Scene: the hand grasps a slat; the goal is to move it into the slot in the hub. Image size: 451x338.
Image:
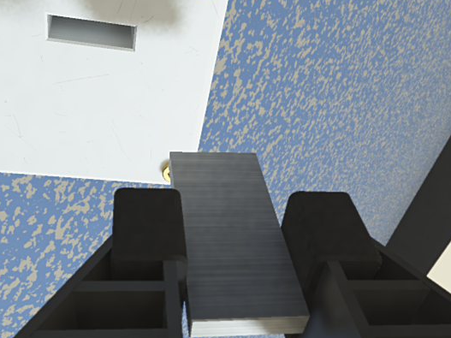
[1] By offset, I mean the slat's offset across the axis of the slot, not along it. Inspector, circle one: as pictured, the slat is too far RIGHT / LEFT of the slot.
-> Right
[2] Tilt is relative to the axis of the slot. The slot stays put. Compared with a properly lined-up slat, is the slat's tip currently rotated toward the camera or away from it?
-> The tip is rotated 2° toward the camera.
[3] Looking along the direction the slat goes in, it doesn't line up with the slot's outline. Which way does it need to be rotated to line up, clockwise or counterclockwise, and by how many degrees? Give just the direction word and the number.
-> clockwise 5
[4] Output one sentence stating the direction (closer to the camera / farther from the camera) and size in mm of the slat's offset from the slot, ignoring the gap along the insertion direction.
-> The slat is 16 mm farther from the camera.
